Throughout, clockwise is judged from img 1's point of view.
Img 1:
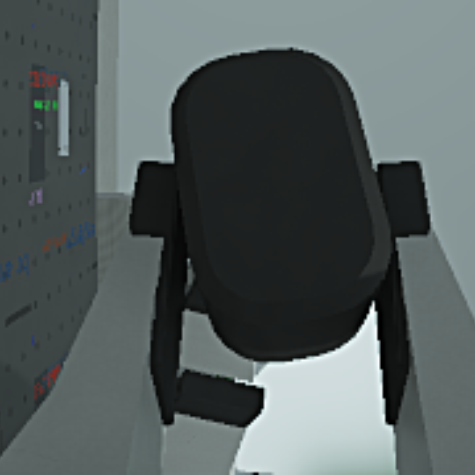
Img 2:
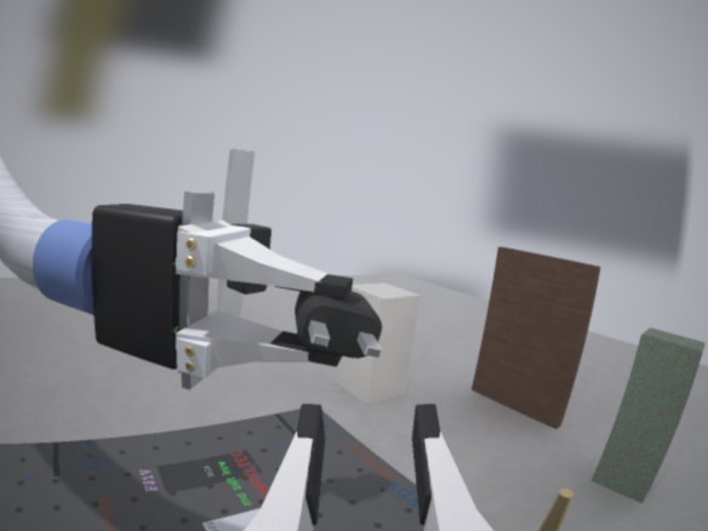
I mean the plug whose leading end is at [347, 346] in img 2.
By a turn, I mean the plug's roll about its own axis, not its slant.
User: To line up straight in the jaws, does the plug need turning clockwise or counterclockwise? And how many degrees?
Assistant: 11° clockwise
